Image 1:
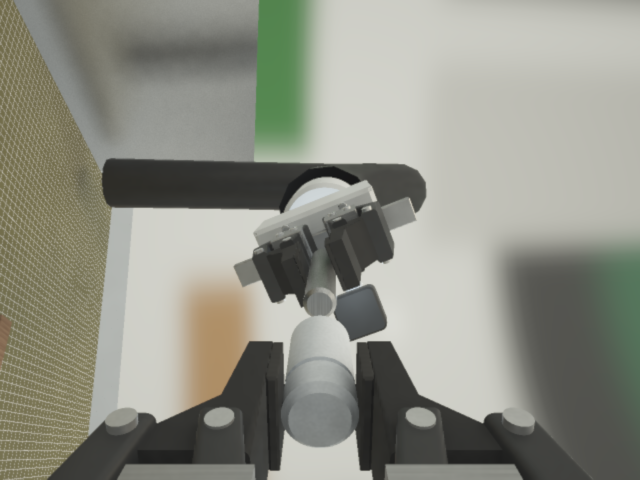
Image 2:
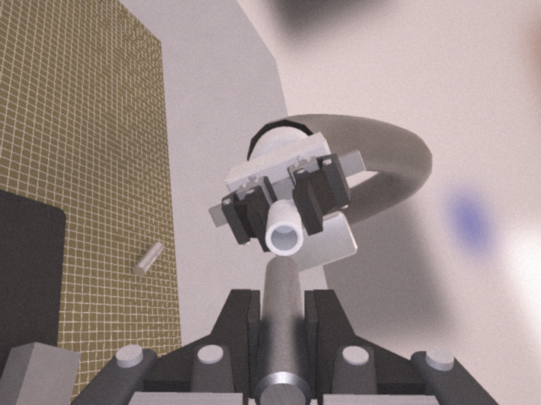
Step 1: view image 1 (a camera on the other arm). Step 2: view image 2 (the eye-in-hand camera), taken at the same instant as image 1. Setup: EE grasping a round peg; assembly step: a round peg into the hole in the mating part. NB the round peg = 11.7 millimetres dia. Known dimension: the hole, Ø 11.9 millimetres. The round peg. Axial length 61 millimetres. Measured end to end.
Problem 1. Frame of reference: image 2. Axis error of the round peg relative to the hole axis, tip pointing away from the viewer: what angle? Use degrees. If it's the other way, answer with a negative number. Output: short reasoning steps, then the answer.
If it were straight, the round peg would be seen about 28° from end-on
It's seen about 25° from end-on
Its tail end leans 28 - 25 = 3° toward the viewer, so its tip points away from the viewer
Final answer: 3
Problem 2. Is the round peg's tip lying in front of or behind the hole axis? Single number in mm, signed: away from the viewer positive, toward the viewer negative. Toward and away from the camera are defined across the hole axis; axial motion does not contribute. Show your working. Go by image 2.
Tip at (282, 269), hole at (284, 239)
Gap along the axis ≈ 29.4 mm
Pushed straight in, it lands at (282, 236)
Its miss has a component of 2.9 px toward the viewer
Scale that way ≈ 2.11 px/mm
Offset = 2.9 / 2.11 = 1.4 mm
Final answer: -1.4
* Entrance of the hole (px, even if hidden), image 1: (319, 341)
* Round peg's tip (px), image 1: (319, 304)
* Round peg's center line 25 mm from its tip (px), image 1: (321, 282)
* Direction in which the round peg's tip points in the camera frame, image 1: [-0.03, 0.21, -0.98]
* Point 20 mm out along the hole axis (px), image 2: (284, 260)
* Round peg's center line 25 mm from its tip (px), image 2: (282, 306)
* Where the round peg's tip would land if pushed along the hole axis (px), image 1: (319, 346)
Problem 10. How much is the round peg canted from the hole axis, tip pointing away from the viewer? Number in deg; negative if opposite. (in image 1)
-3
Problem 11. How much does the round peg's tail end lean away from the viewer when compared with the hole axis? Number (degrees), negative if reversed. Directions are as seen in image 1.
3
